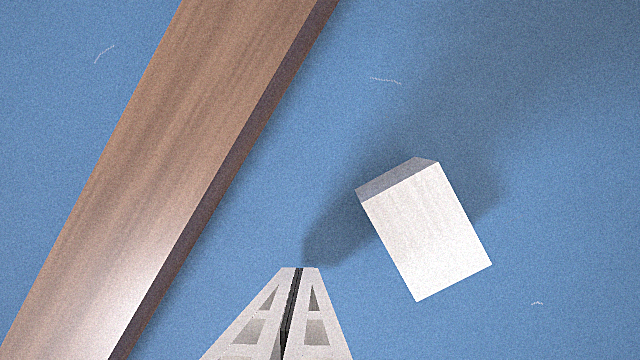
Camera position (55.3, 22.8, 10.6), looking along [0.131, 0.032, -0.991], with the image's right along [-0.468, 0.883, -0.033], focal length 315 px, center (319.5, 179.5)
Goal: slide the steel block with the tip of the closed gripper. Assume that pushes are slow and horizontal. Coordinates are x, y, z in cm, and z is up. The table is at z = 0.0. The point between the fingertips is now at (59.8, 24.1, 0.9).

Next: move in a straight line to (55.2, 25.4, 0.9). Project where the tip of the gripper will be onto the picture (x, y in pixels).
(407, 177)

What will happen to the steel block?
It slides, and turns clockwise by about 55° (seen from above).

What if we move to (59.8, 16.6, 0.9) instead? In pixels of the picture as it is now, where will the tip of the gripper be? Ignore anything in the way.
(91, 173)

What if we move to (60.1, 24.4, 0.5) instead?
(305, 285)
